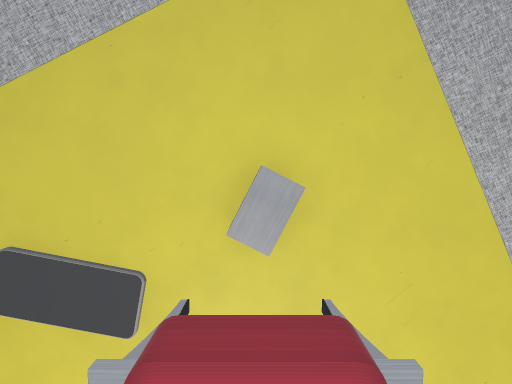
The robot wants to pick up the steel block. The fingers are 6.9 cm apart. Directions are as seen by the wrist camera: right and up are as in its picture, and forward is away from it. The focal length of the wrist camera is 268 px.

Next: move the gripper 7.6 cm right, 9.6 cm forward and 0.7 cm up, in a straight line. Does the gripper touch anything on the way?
No

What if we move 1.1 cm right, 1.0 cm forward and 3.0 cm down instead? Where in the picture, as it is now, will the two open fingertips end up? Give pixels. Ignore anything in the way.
[214, 352] and [337, 352]

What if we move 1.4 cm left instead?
[162, 305] and [294, 305]

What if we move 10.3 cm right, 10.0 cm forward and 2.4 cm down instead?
[332, 284] and [409, 284]

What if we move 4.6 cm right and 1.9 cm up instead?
[277, 269] and [409, 269]

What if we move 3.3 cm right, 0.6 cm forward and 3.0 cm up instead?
[252, 245] and [379, 245]

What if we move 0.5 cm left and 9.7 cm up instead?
[180, 119] and [312, 119]

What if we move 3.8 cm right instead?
[263, 305] and [395, 305]
